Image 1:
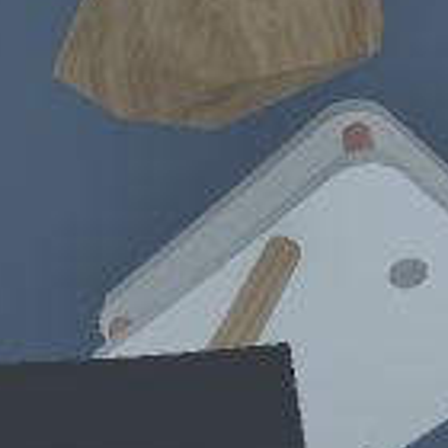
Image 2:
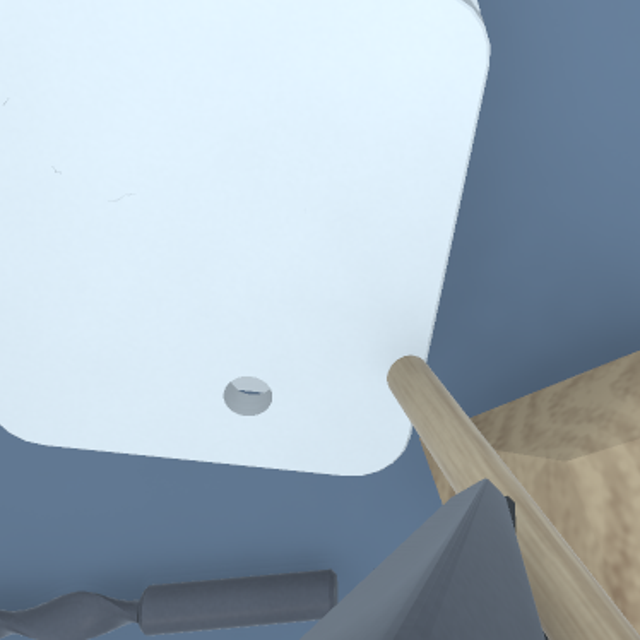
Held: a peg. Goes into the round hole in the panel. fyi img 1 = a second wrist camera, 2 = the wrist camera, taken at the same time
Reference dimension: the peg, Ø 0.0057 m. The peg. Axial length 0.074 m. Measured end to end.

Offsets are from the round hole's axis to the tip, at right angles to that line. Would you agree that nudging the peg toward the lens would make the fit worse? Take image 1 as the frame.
Yes
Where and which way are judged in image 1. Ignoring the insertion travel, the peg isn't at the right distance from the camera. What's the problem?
It's too close to the camera.
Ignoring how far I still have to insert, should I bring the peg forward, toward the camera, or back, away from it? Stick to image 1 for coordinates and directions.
I should bring it back.
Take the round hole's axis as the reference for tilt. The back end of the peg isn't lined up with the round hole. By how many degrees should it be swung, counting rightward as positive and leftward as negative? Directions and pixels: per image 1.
+20°
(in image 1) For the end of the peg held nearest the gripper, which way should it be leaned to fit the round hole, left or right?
right
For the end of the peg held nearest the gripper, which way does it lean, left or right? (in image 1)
left
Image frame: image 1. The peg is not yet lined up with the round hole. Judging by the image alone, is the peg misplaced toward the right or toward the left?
Toward the left
